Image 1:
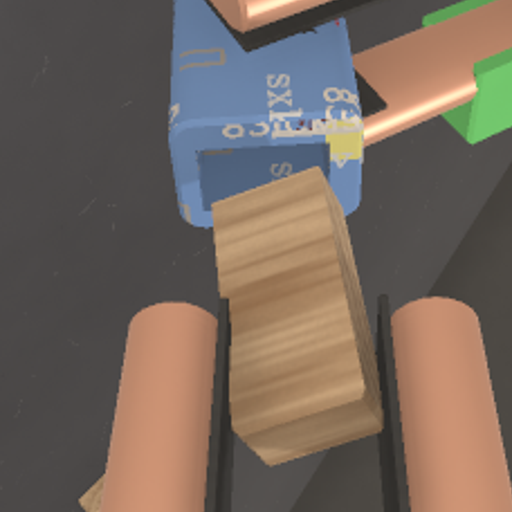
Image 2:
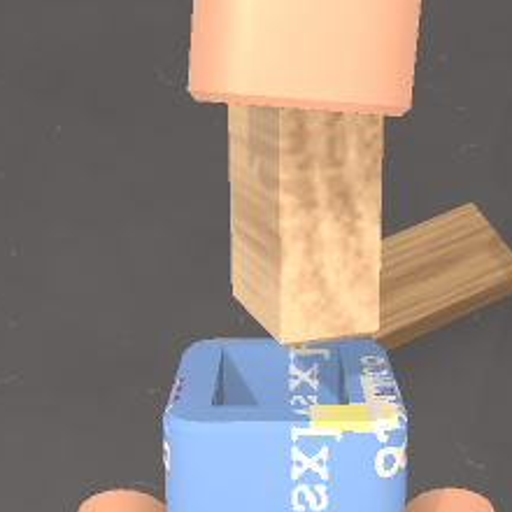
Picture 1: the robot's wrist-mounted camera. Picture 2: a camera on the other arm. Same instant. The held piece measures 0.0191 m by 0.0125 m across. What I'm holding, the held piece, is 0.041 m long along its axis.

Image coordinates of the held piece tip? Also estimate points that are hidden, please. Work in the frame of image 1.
[277, 202]

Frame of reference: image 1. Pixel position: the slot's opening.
[264, 177]

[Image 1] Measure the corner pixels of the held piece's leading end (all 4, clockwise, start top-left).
[217, 201], [314, 166], [335, 203], [242, 235]

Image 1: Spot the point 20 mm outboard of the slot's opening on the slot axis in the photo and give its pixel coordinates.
[270, 271]

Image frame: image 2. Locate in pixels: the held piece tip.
[301, 318]

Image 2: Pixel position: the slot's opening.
[280, 372]

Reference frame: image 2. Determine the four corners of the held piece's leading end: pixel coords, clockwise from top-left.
[240, 302], [315, 293], [368, 335], [285, 347]

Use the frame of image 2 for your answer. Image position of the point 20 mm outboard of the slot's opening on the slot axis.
[279, 222]

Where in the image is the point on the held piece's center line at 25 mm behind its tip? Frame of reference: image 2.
[301, 122]

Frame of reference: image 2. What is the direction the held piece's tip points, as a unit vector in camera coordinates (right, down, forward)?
[0.01, 0.96, 0.27]

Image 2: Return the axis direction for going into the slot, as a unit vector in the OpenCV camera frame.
[0.01, 0.98, 0.21]

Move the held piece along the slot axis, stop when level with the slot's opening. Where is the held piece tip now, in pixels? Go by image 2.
[301, 377]

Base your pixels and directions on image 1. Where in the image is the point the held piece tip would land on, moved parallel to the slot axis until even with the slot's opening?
[275, 167]

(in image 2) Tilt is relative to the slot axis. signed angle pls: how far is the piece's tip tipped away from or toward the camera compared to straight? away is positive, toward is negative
+4°

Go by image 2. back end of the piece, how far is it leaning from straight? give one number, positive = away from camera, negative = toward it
-4°

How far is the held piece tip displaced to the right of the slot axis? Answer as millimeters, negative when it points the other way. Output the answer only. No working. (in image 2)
2.7

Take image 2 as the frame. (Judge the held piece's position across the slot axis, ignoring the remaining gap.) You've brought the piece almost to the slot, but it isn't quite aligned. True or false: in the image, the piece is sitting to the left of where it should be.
False

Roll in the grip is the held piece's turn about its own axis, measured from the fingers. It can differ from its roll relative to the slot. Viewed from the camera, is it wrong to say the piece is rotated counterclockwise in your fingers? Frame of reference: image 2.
No

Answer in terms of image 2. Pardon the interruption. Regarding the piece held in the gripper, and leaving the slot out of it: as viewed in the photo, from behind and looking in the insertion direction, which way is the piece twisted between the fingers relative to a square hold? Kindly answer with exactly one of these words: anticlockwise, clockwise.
anticlockwise

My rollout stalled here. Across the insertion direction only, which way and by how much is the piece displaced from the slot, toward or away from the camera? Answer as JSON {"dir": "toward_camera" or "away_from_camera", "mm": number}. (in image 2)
{"dir": "toward_camera", "mm": 1.9}

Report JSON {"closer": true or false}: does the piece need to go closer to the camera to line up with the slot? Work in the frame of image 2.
{"closer": false}

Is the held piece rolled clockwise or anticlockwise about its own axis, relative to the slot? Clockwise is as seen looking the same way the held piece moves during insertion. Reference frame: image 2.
anticlockwise

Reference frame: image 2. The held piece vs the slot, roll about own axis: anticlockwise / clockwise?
anticlockwise

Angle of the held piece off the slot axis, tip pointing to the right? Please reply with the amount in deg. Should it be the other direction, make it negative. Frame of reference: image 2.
0

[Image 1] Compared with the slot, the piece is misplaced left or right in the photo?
Right

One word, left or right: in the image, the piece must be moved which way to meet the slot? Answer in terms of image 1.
left
